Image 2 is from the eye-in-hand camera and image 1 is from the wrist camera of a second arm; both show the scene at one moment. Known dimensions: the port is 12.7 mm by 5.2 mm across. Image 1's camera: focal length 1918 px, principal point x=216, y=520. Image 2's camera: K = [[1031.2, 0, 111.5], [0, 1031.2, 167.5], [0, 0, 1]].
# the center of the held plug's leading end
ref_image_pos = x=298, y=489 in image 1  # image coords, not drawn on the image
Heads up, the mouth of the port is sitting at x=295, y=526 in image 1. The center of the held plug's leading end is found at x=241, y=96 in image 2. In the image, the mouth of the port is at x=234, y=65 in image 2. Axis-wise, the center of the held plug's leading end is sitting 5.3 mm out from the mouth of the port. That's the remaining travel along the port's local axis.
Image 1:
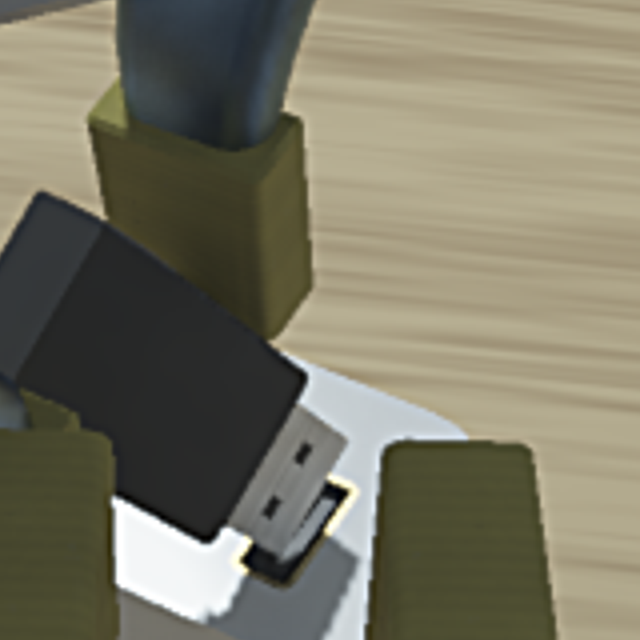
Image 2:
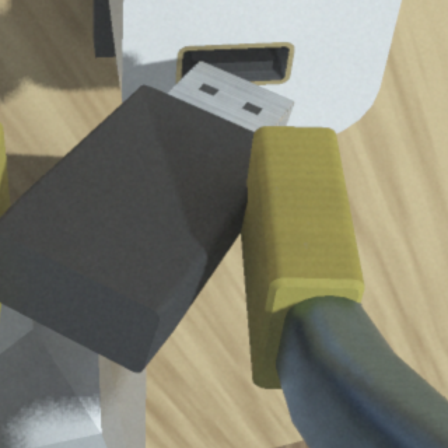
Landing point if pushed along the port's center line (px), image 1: x=297, y=527
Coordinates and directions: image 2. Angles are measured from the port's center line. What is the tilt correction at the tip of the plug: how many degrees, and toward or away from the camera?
24° toward the camera
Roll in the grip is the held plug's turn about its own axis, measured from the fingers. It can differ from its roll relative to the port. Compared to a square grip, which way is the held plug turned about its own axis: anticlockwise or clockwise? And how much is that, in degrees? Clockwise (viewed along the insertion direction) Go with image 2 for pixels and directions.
Clockwise, 13°
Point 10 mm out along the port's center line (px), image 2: x=249, y=121
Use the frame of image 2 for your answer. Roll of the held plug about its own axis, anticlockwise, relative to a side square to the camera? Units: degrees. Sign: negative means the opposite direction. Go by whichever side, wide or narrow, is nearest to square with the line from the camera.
+20
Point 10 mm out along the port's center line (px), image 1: x=295, y=453
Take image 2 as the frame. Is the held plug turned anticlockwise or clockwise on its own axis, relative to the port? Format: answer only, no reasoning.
Clockwise
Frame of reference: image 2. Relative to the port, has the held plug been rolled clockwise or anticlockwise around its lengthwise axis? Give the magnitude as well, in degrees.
Clockwise, 10°
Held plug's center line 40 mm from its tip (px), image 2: x=84, y=277
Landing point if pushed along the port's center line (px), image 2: x=234, y=67
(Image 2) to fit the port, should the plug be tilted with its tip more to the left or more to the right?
left
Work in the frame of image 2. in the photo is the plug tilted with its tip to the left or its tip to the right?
right
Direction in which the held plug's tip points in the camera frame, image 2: [0.43, -0.44, 0.79]
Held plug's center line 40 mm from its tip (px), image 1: x=43, y=323
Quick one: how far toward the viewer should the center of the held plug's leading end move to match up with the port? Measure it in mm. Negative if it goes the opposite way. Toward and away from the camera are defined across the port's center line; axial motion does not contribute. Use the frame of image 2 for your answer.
+0.3
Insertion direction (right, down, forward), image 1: [0.03, 0.63, 0.77]
